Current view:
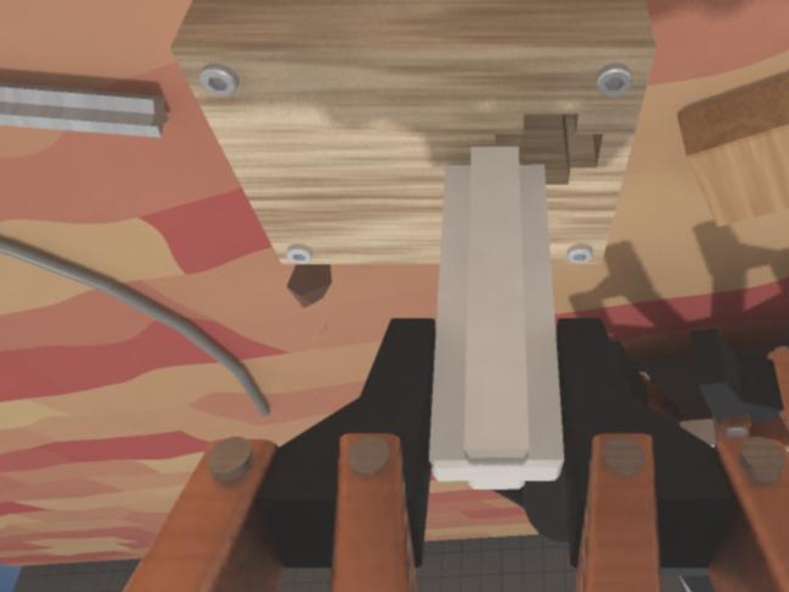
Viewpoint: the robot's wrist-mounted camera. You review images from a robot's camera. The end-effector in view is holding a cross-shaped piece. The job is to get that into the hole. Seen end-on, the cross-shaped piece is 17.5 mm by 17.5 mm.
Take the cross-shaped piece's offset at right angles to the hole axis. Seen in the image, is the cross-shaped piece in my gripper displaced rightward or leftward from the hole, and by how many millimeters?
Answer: Leftward, 10 mm

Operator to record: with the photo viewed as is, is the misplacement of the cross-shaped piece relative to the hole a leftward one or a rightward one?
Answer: Leftward

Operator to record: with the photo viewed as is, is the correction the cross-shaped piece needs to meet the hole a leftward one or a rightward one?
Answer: Rightward

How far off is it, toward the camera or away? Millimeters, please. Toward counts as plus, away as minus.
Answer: -5 mm
